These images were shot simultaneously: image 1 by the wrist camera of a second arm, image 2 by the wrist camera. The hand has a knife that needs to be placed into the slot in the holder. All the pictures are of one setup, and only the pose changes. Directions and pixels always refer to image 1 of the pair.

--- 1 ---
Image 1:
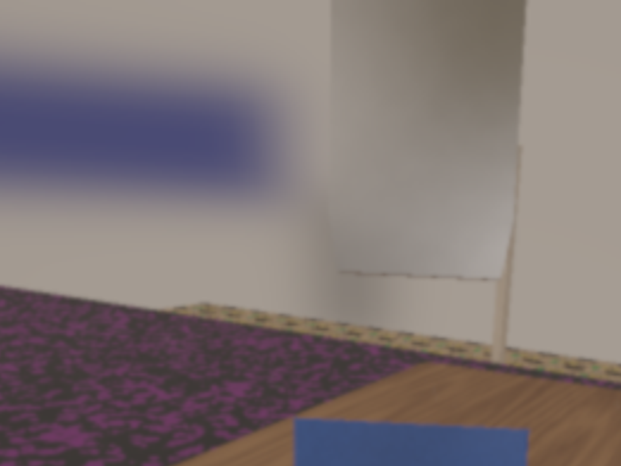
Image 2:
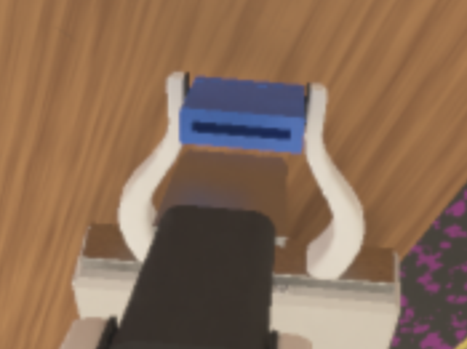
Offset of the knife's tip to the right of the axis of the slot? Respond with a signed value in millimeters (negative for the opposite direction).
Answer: 0.0

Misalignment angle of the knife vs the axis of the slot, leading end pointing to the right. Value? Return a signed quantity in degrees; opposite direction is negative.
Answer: 0

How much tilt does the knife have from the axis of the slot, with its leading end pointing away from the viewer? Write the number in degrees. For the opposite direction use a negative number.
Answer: 0
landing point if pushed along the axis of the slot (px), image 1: (413, 424)

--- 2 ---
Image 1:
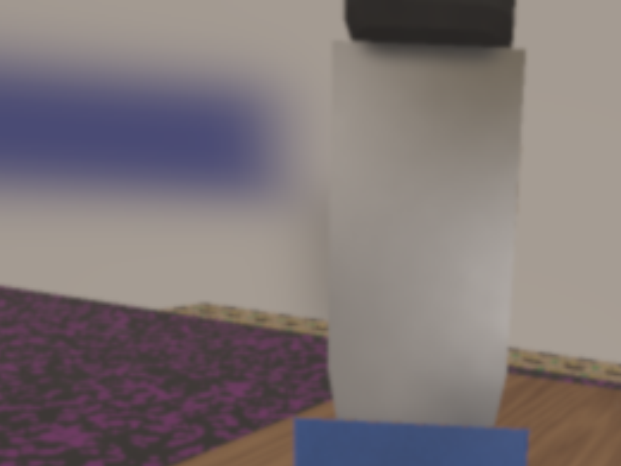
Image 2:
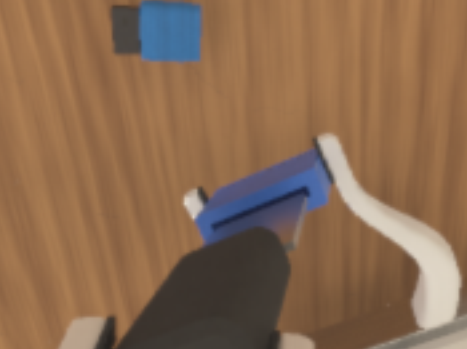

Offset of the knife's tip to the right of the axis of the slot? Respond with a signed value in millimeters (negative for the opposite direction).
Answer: 0.2

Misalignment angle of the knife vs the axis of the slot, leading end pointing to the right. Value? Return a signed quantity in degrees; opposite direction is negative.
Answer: 0

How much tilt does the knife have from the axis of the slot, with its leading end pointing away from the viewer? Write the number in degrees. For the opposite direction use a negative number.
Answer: 0
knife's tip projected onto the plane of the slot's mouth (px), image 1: (415, 424)

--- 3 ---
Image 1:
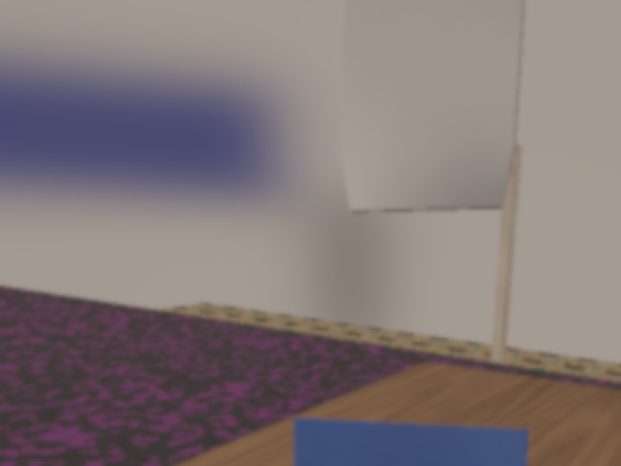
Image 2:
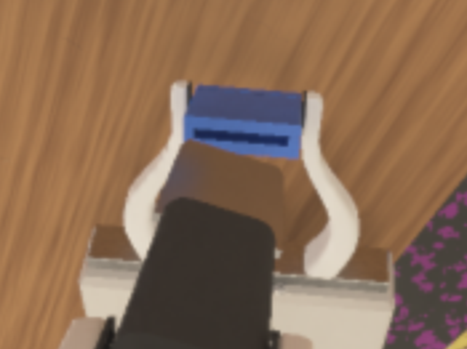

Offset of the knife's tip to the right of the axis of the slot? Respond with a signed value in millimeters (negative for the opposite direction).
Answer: 0.4

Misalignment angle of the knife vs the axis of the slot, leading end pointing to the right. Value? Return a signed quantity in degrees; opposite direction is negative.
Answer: 0

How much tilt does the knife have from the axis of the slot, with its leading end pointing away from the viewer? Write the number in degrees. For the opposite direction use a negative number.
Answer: 0
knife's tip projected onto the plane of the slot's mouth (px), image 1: (416, 425)
